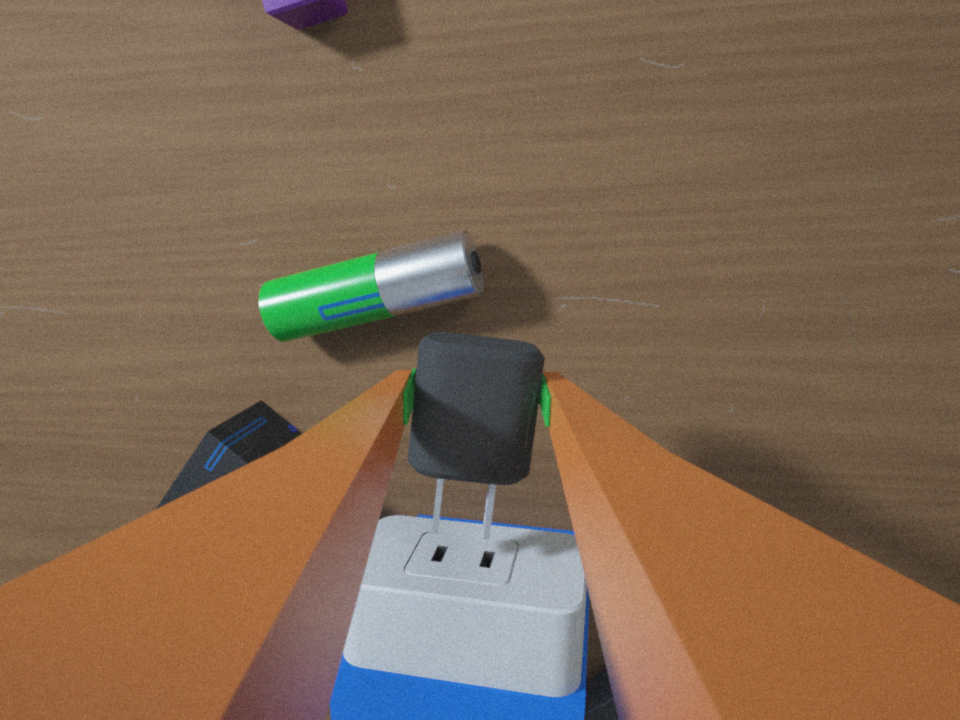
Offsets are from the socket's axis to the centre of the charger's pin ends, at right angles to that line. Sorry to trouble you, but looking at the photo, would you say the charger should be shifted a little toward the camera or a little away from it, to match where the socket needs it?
away
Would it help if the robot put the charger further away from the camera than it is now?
Yes
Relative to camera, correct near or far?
Far
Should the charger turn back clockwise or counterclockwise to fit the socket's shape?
clockwise
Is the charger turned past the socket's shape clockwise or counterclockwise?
counterclockwise
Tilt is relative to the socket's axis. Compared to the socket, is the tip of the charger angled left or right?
Left.
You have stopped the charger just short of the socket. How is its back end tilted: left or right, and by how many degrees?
Right, 5.9°
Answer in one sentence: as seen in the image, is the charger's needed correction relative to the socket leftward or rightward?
Its needed correction is rightward.
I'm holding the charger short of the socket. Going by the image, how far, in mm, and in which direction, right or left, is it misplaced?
0.7 mm, left
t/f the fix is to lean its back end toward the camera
true
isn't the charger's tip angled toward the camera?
yes
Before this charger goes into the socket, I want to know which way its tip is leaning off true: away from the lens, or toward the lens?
Toward the lens
